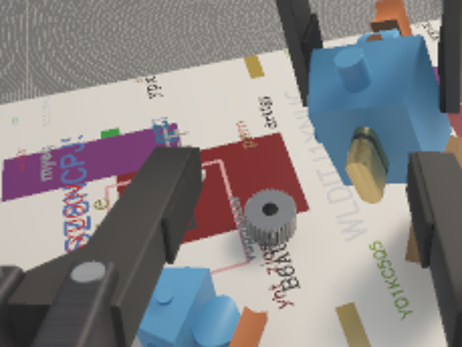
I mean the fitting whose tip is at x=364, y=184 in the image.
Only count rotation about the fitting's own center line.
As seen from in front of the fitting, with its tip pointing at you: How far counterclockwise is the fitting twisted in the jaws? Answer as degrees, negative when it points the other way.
11.4
